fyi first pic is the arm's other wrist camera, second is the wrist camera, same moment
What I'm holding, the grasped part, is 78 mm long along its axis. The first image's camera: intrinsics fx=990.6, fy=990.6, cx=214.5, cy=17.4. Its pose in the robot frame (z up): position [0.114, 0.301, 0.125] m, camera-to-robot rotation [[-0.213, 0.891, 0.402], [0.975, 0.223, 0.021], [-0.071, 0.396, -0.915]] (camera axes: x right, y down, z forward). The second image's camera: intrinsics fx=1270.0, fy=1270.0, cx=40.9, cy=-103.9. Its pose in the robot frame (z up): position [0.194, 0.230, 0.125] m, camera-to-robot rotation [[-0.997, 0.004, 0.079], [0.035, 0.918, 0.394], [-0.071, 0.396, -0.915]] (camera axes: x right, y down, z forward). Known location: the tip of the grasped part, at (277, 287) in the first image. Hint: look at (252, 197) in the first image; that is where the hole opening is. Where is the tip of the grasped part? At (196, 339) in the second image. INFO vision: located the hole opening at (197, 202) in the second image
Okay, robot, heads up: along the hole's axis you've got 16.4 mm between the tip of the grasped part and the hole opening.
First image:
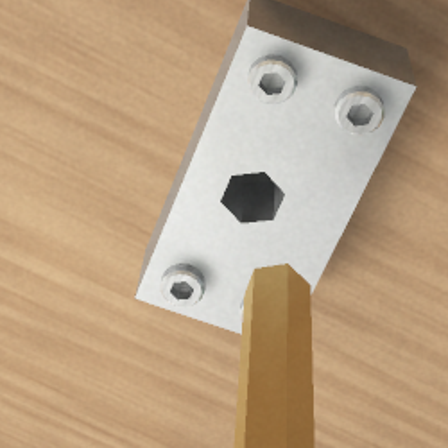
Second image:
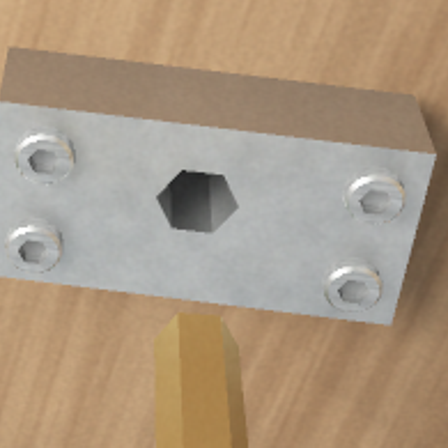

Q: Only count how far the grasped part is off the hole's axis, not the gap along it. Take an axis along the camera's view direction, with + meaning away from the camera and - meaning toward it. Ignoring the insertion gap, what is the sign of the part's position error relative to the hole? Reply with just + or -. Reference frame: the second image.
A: +

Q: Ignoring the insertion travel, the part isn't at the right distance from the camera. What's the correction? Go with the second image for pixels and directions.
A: Bring it closer to the camera.

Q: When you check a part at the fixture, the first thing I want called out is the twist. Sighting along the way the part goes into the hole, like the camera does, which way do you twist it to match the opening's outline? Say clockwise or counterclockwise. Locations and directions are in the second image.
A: clockwise

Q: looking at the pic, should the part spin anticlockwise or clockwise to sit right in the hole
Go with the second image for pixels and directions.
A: clockwise
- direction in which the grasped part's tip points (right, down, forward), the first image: [0.07, -0.40, 0.92]
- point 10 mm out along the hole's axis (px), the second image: (201, 263)
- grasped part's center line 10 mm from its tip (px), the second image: (200, 418)
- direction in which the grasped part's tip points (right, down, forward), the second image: [0.07, -0.40, 0.92]
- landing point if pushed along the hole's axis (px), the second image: (190, 231)
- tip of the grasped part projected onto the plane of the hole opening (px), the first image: (278, 208)
